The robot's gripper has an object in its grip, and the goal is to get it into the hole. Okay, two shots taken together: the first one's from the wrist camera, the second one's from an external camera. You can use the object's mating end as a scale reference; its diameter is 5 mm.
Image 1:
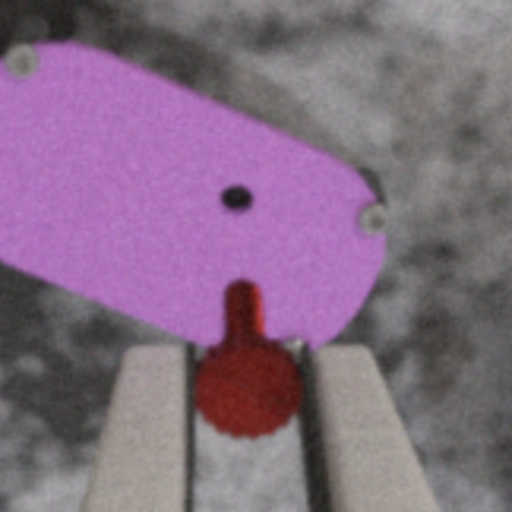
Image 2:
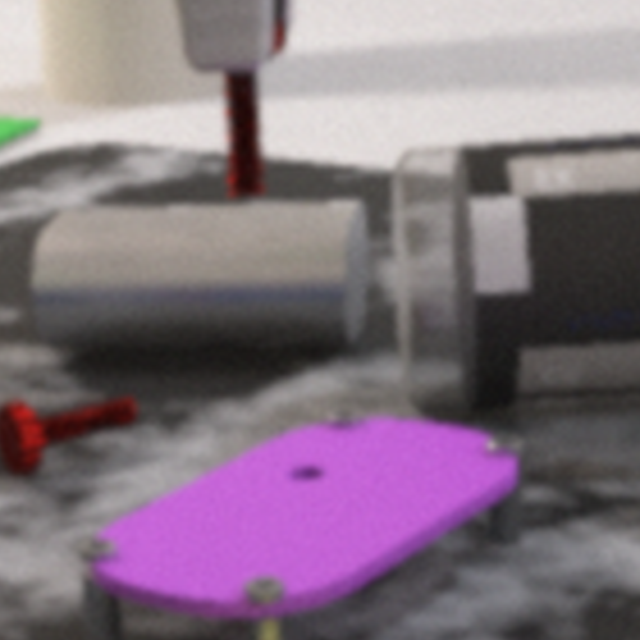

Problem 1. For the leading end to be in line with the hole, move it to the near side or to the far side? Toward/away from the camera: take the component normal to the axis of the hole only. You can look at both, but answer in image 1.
far side

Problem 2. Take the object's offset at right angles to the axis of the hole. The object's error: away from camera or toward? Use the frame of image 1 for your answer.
Toward the camera.

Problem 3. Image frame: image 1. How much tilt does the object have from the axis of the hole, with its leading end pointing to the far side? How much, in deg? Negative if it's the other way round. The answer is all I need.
0

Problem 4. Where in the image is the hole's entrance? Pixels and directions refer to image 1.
[236, 200]

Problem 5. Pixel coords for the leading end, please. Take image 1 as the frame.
[242, 294]

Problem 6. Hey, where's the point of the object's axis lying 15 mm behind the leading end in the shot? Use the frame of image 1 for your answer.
[246, 359]

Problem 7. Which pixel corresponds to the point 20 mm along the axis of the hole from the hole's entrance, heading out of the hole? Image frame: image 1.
[240, 261]

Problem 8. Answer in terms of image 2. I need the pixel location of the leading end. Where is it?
[247, 192]

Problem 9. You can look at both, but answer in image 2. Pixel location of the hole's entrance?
[306, 473]

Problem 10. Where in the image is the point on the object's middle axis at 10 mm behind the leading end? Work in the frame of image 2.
[242, 119]

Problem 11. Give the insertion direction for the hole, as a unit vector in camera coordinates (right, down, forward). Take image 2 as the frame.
[0.10, 0.94, 0.33]

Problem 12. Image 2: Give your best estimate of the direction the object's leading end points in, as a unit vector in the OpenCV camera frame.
[0.10, 0.94, 0.33]

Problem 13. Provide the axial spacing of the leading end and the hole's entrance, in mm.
40.3

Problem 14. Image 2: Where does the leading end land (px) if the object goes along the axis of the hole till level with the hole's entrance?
[262, 474]

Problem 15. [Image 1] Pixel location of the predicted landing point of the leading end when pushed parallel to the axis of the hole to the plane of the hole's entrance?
[234, 163]

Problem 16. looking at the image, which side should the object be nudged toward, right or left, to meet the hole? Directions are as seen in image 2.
right

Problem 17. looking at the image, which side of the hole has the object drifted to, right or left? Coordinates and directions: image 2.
left

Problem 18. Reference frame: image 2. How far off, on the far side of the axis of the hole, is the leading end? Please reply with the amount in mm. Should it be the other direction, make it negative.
0.6
